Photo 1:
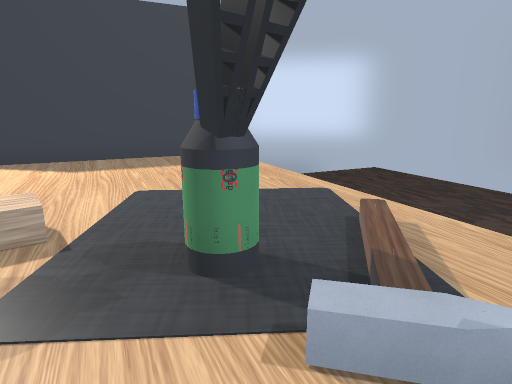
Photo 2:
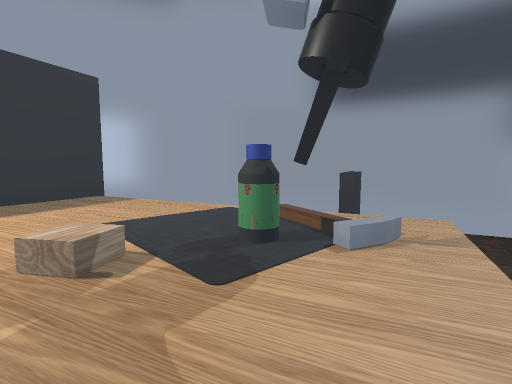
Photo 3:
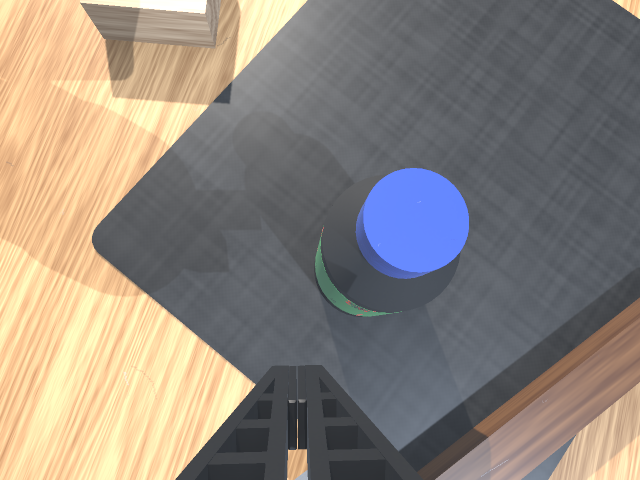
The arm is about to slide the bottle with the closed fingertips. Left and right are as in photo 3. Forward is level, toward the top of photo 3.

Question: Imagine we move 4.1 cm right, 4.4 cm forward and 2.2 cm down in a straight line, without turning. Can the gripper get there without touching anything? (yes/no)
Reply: no
